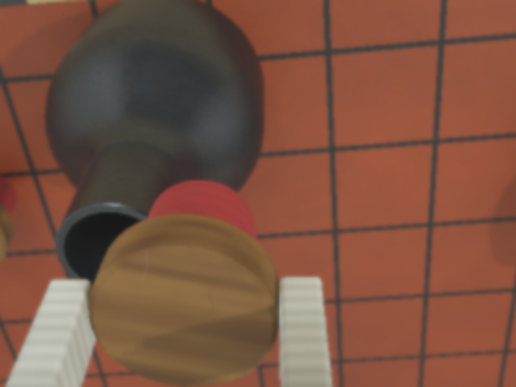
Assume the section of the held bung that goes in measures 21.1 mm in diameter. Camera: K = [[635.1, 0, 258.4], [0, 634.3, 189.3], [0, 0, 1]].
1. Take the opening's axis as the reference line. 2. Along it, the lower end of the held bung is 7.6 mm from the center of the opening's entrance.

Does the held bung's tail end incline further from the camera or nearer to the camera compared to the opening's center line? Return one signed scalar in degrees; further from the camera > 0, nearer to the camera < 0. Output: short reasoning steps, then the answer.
If it were straight, the held bung would be seen about 36° from end-on
It's seen about 36° from end-on
Its tail end leans 36 - 36 = 0°
Final answer: 0

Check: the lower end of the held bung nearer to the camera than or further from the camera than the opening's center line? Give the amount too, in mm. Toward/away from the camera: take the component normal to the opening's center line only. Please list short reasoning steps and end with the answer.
Leading end at (202,225), opening at (115,253)
Gap along the axis ≈ 7.6 mm
Pushed straight in, it lands at (205,203)
Its miss has a component of 69.3 px nearer to the camera
Scale that way ≈ 3.91 px/mm
Offset = 69.3 / 3.91 = 17.7 mm
Final answer: 17.7 mm nearer

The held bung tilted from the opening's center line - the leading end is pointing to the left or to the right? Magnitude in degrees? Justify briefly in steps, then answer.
Leading end at (202,225)
20 mm back along its center line: (188,297)
If it were straight, that would be at (192,298)
The difference has a component of 3.9 px to the left
At about 6.18 px/mm, that's 3.9 / 6.18 = 0.6 mm
Its tail end leans asin(0.6 / 20) = 2° that way, so its leading end points to the right
Final answer: 2 degrees right

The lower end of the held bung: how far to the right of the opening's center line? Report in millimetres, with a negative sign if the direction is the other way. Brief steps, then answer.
Leading end at (202,225), opening at (115,253)
Gap along the axis ≈ 7.6 mm
Pushed straight in, it lands at (205,203)
Its miss has a component of 76.2 px to the right
Scale that way ≈ 4.95 px/mm
Offset = 76.2 / 4.95 = 15.4 mm
Final answer: 15.4
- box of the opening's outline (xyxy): [63, 211, 166, 292]
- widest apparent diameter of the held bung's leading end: 106 px
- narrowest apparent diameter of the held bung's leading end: 85 px
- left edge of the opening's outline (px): (63,242)
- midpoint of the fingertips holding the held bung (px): (187,301)
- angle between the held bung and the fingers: 2 degrees
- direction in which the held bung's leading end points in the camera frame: [0.04, -0.53, 0.85]
